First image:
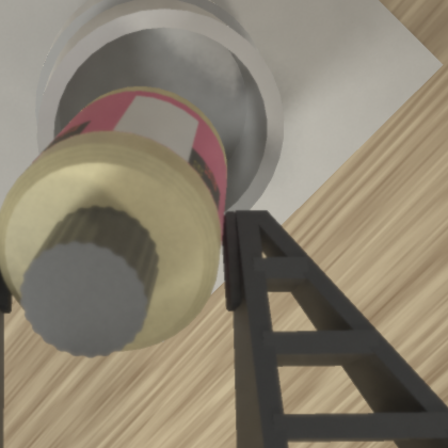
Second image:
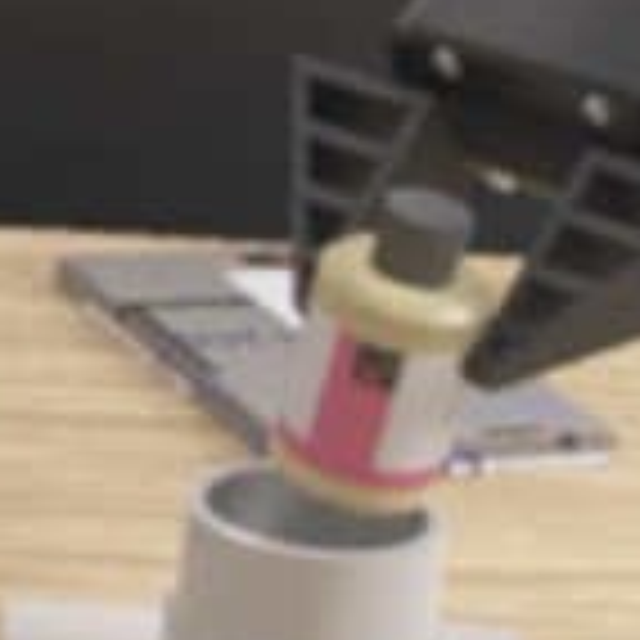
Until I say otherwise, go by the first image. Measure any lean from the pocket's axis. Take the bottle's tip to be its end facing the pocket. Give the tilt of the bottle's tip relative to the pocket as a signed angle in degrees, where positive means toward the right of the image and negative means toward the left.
+11°

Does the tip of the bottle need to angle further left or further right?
Further left

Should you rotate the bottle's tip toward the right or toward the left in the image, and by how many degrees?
Toward the left, 11°

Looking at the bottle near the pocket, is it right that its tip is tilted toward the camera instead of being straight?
No

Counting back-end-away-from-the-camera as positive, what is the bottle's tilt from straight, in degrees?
-3 degrees

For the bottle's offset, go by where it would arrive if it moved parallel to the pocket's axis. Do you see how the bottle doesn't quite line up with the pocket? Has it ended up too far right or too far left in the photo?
It's ended up too far left.

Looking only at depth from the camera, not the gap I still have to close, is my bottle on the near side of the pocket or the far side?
It's on the far side.

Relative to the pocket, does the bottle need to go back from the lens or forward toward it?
Forward toward the lens, 2.9 mm.

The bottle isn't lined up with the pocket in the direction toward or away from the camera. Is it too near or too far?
Too far
